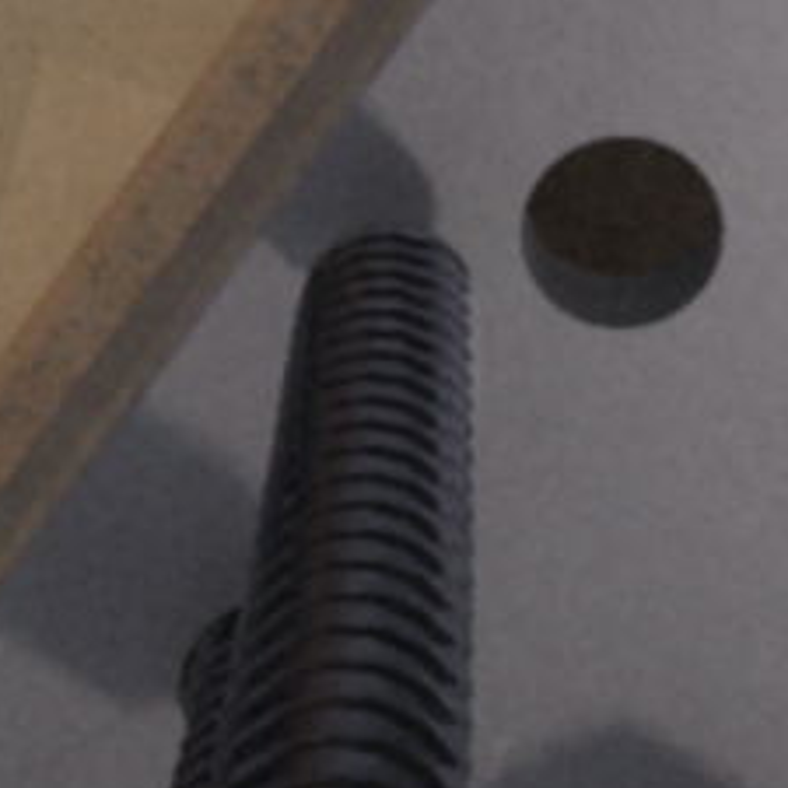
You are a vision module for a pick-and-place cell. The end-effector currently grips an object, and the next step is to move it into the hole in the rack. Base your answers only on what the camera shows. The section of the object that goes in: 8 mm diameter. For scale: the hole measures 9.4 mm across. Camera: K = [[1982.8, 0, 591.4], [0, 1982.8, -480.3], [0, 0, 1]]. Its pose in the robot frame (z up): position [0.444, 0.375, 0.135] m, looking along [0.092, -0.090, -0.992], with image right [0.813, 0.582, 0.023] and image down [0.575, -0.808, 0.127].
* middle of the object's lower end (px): (389, 302)
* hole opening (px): (622, 233)
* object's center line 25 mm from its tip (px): (347, 719)
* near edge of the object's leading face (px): (391, 220)
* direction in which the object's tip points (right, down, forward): [-0.05, -0.13, 0.99]
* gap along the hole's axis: 4.4 mm
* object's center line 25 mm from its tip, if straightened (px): (326, 716)
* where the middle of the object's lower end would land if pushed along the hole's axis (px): (396, 252)
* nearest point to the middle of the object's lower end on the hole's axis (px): (626, 282)
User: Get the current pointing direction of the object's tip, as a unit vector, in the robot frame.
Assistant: [-0.02, -0.01, -1.00]
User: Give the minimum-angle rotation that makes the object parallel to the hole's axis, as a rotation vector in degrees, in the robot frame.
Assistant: [1, -1, 0]
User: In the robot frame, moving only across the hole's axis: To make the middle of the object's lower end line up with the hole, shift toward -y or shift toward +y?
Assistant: +y
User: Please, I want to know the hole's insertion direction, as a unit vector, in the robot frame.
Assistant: [0.00, 0.00, -1.00]
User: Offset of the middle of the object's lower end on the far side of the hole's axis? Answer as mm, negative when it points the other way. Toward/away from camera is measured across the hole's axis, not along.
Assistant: 1.3
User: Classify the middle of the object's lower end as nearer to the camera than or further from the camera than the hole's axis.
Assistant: further
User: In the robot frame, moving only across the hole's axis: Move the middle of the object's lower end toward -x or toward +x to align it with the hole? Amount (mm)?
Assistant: +x, 8.0 mm
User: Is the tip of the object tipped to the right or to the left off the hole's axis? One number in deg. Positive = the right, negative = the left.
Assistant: -2
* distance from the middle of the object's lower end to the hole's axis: 10.4 mm
